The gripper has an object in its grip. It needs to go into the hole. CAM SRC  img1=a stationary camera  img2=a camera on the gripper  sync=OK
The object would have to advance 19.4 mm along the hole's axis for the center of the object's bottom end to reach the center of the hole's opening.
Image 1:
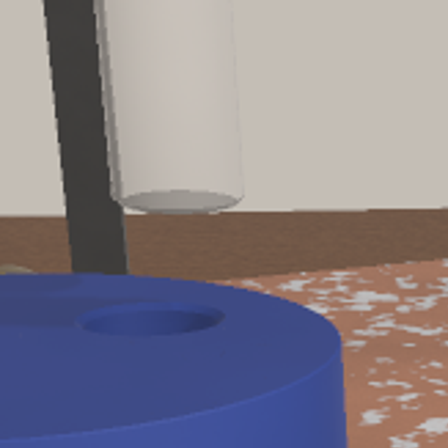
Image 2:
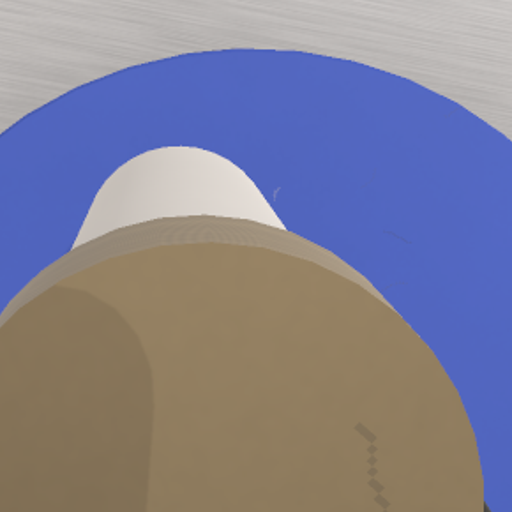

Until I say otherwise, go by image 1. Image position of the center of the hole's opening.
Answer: (150, 318)

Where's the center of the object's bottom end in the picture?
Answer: (179, 201)

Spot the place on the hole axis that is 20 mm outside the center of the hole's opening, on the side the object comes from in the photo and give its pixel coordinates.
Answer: (139, 200)

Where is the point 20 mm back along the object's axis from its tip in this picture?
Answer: (170, 79)

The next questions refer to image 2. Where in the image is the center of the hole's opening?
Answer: (182, 270)

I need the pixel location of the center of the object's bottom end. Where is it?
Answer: (178, 241)

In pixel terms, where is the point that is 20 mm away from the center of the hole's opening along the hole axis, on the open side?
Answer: (180, 299)

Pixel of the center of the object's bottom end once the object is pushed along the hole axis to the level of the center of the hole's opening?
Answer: (181, 219)

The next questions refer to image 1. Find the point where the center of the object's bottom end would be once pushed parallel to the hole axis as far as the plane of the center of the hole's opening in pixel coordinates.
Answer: (189, 315)

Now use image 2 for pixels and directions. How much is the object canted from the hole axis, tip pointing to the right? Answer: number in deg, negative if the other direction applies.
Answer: -2

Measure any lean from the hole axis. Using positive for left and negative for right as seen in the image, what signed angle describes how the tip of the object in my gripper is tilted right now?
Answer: 2°

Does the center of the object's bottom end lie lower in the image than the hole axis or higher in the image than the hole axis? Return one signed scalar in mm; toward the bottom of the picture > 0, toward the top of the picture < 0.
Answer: -6.5

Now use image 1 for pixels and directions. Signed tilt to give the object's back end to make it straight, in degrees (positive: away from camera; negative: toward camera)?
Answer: +2°
